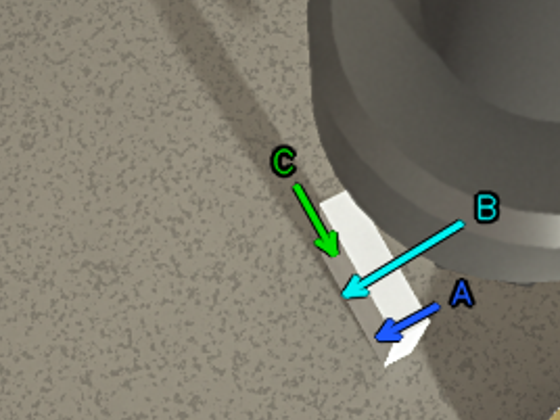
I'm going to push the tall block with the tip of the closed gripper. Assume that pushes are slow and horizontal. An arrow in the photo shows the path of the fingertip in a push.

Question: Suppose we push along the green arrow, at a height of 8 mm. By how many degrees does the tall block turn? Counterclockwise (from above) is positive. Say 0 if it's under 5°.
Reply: 0
